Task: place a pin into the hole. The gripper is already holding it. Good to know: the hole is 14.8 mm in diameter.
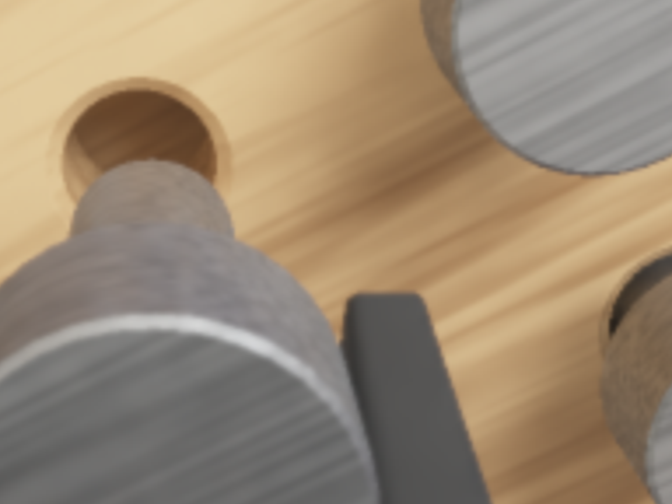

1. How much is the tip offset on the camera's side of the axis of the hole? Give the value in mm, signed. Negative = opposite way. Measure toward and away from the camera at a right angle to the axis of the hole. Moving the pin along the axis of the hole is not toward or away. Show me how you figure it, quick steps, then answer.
Tip at (151, 233), hole at (139, 170)
Gap along the axis ≈ 21.9 mm
Pushed straight in, it lands at (151, 155)
Its miss has a component of 15.3 px nearer to the camera
Scale that way ≈ 10.26 px/mm
Offset = 15.3 / 10.26 = 1.5 mm
=> 1.5

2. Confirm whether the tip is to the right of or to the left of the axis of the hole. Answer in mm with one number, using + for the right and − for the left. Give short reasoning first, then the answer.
Tip at (151, 233), hole at (139, 170)
Gap along the axis ≈ 21.9 mm
Pushed straight in, it lands at (151, 155)
Its miss has a component of 12.5 px to the right
Scale that way ≈ 10.67 px/mm
Offset = 12.5 / 10.67 = 1.2 mm
=> 1.2
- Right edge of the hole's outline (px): (217, 171)
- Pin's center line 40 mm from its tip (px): (151, 478)
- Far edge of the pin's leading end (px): (150, 294)
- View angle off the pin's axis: 20 degrees
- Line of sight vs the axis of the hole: 17 degrees
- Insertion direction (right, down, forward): [-0.04, -0.39, 0.92]
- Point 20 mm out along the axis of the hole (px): (137, 242)
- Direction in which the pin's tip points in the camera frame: [-0.04, -0.39, 0.92]
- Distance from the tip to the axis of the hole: 1.9 mm
